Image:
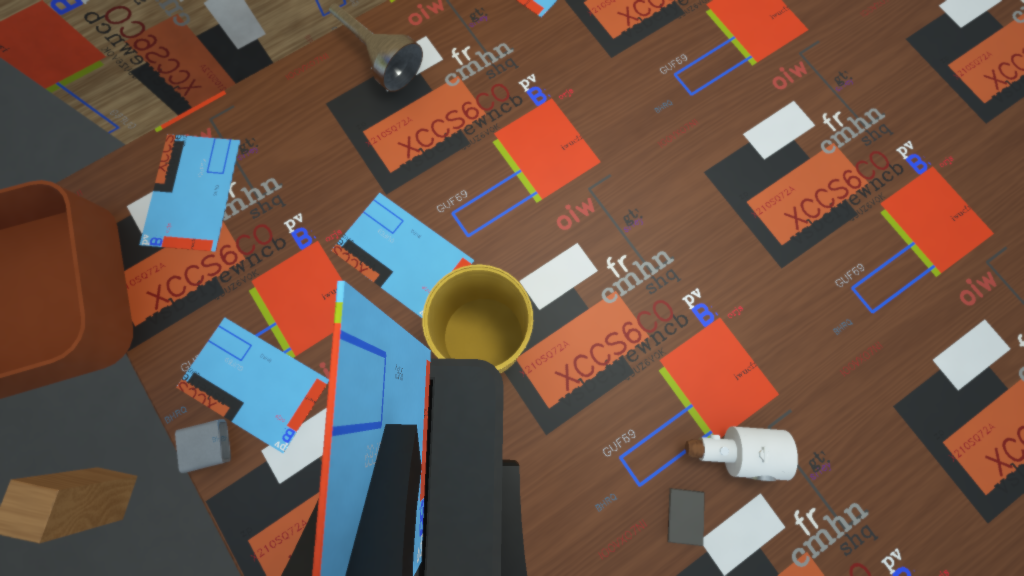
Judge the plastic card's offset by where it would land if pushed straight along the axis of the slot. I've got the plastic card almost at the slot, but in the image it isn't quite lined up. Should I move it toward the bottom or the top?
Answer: bottom
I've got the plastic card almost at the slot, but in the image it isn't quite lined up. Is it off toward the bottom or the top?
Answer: top
